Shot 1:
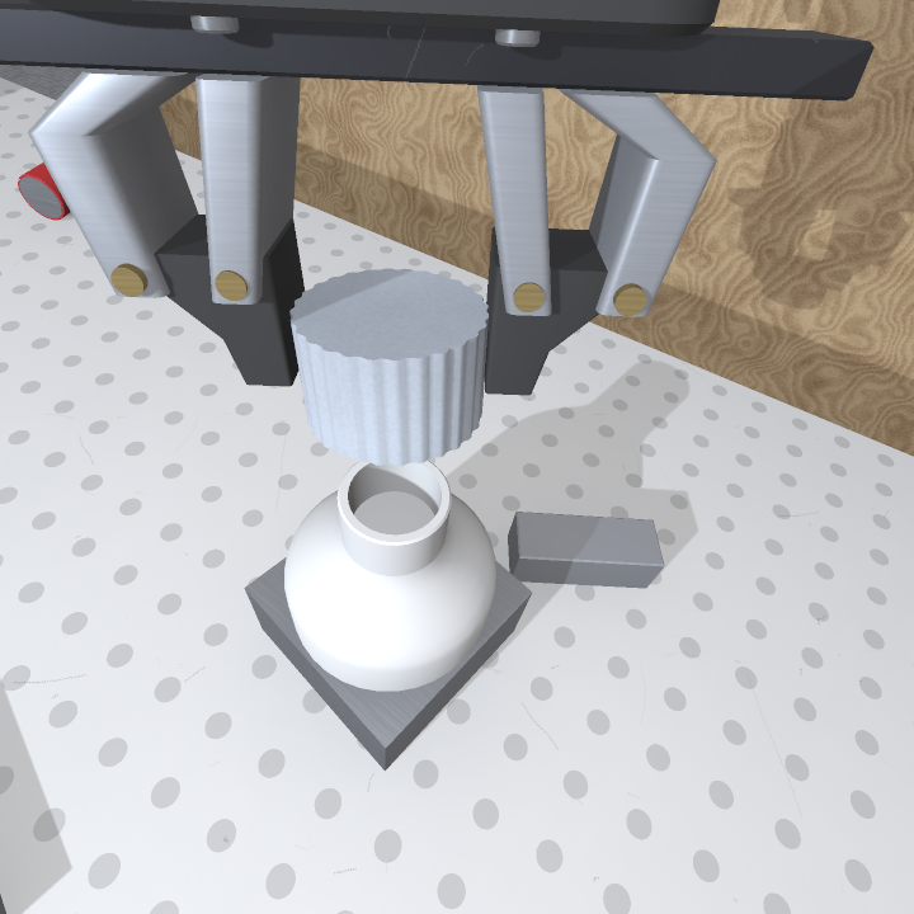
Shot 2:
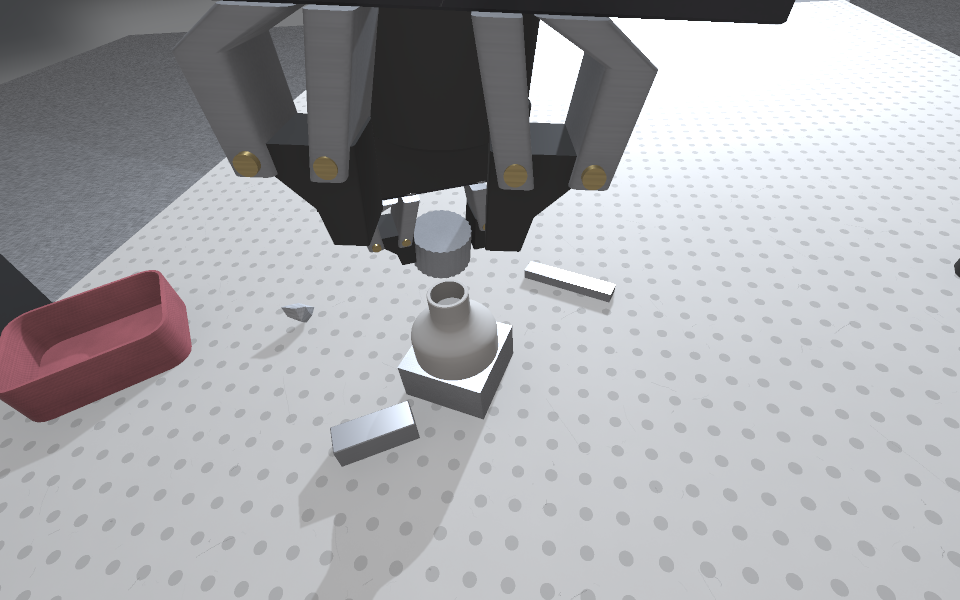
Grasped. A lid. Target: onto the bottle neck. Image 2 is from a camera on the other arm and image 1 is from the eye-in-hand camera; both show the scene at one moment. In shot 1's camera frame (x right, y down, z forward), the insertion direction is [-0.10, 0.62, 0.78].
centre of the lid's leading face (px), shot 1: (395, 408)
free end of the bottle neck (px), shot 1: (395, 494)
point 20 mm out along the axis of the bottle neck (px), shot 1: (397, 440)
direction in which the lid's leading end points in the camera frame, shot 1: [-0.03, 0.75, 0.66]
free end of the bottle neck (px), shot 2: (447, 292)
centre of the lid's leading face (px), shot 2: (441, 256)
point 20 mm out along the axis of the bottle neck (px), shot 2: (443, 268)
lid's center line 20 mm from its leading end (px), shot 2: (441, 232)
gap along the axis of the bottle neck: 29.5 mm
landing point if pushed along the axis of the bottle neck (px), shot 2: (448, 292)
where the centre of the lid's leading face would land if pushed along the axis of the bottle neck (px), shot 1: (393, 493)

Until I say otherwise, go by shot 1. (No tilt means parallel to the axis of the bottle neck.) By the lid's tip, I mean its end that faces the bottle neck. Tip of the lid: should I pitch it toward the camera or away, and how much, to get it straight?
Away, 11°

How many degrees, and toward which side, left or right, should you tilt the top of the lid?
3 degrees, right

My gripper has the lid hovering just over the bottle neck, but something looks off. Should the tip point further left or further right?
Further left.

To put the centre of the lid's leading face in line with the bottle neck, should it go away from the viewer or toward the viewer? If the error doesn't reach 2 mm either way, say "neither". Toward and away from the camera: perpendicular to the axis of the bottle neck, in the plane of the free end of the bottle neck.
neither

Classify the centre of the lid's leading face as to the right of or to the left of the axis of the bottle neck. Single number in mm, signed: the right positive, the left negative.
-0.4
